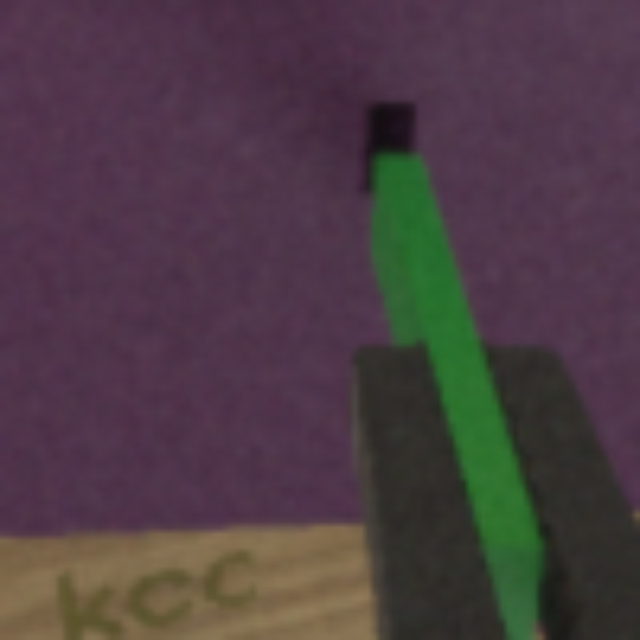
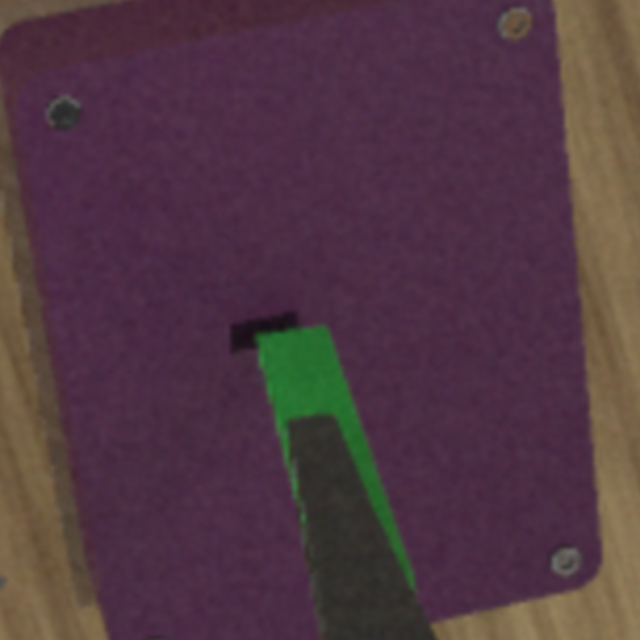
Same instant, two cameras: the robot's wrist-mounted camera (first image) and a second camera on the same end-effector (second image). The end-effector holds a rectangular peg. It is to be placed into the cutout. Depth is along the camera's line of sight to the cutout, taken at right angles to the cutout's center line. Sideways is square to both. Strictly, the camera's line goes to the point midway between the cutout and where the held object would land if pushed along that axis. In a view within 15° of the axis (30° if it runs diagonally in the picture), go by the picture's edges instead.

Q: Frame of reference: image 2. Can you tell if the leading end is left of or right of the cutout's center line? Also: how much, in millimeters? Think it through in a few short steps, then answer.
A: Leading end at (292, 343), cutout at (265, 333)
Gap along the axis ≈ 3.8 mm
Pushed straight in, it lands at (284, 329)
Its miss has a component of 17.7 px right
Scale that way ≈ 7.97 px/mm
Offset = 17.7 / 7.97 = 2.2 mm
Final answer: Right, 2.2 mm
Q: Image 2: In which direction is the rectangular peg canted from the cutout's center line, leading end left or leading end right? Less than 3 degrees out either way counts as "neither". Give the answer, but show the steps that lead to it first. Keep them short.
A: Leading end at (292, 343)
10 mm back along its center line: (306, 388)
If it were straight, that would be at (317, 381)
The difference has a component of 12.3 px left
At about 8.52 px/mm, that's 12.3 / 8.52 = 1.4 mm
Its rear end leans asin(1.4 / 10) = 8° that way, so its leading end points right
Final answer: Right
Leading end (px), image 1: (395, 203)
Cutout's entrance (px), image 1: (389, 149)
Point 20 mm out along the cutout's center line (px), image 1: (442, 317)
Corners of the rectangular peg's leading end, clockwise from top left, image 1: (375, 156), (420, 156), (415, 250), (370, 250)
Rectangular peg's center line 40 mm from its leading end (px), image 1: (487, 528)
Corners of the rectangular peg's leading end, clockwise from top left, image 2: (256, 335), (326, 325), (329, 351), (259, 361)
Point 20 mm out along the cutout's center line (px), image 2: (312, 411)
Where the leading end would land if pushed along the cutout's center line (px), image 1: (386, 173)
